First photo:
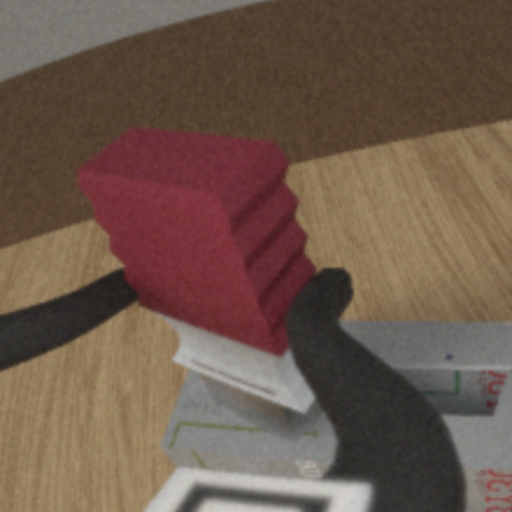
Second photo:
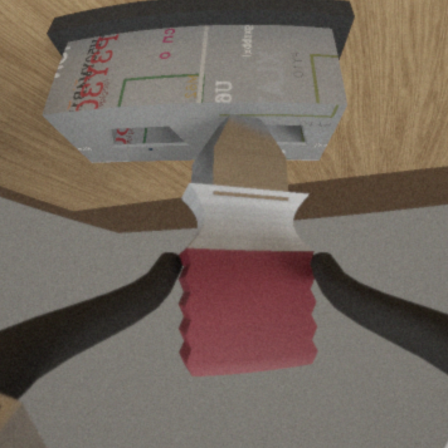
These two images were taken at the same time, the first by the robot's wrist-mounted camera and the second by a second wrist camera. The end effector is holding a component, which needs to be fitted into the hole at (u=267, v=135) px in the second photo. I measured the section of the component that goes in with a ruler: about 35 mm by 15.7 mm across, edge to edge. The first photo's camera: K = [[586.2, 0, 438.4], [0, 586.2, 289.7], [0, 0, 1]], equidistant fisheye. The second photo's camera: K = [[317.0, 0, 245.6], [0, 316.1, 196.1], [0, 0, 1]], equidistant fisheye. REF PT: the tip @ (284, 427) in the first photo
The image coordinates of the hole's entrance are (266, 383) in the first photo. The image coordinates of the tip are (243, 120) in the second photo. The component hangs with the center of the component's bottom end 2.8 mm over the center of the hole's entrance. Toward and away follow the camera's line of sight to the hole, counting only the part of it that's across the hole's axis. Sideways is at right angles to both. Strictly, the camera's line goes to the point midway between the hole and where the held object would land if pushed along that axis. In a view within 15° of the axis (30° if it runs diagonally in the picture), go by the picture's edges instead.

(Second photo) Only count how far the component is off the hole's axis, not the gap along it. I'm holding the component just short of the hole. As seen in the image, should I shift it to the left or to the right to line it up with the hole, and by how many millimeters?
To the right, 10 mm

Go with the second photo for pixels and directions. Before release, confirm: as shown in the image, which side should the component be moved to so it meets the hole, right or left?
Right

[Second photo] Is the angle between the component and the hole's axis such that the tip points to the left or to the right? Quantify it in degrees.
left, 1°

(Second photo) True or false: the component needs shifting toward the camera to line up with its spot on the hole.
False

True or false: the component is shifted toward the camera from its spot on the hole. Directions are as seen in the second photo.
True

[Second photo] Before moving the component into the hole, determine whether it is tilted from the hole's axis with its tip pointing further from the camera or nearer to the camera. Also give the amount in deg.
0°

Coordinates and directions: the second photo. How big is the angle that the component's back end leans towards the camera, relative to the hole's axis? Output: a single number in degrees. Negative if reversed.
0

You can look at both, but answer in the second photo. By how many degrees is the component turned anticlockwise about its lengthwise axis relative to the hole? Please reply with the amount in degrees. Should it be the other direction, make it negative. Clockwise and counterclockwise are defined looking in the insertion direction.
-19

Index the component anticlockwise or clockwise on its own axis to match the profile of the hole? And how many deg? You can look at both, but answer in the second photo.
anticlockwise, 19°
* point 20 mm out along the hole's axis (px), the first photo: (248, 340)
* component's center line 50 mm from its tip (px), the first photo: (226, 302)
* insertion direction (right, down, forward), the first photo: [0.04, 0.72, 0.69]
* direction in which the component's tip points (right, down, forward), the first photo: [0.06, 0.71, 0.70]
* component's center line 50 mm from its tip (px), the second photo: (245, 253)
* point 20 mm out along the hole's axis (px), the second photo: (269, 178)
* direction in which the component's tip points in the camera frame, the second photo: [-0.02, -0.95, 0.30]
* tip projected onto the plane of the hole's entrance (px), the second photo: (243, 114)
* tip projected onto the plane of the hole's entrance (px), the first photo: (286, 432)

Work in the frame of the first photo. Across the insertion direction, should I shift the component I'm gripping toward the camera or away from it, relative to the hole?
I should shift it away from the camera.

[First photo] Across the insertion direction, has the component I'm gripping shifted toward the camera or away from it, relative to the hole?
It has shifted toward the camera.
